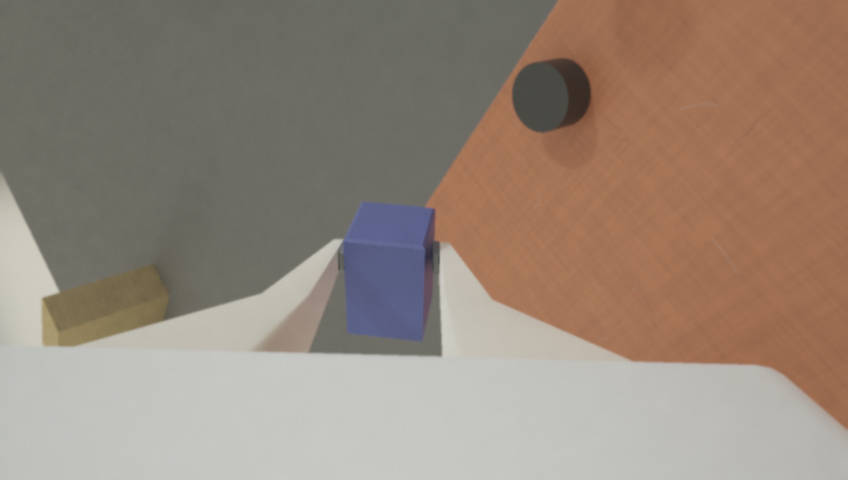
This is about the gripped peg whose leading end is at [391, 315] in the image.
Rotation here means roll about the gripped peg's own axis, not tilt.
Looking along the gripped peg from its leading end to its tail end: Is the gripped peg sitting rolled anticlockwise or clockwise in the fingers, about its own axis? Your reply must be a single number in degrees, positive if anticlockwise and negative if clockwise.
7
